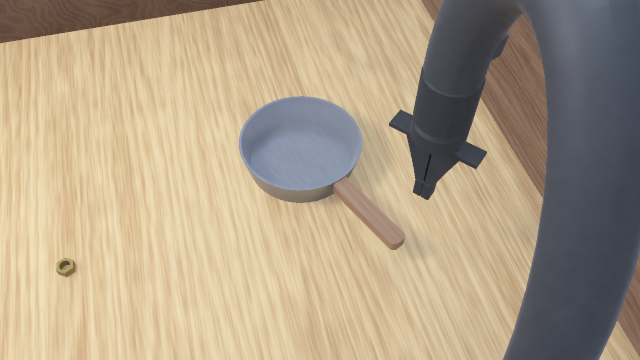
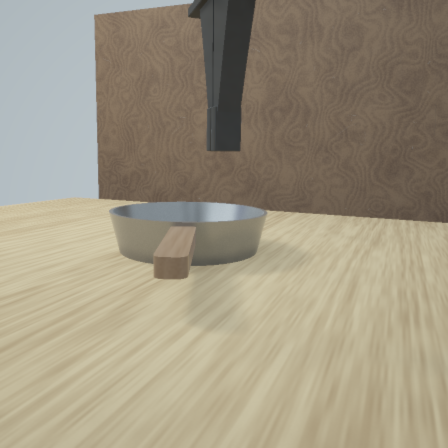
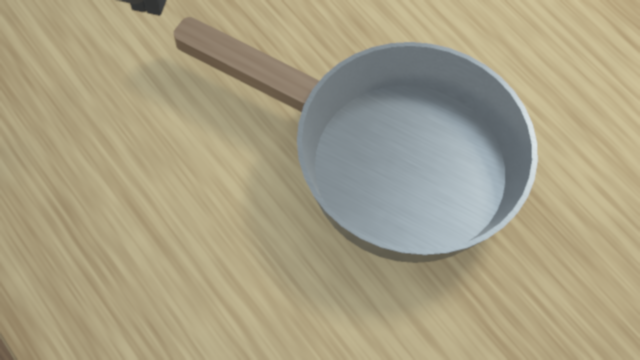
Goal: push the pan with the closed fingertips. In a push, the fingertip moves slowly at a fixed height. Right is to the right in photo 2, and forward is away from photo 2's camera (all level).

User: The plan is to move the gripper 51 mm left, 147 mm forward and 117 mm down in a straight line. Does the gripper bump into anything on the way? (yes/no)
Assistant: yes
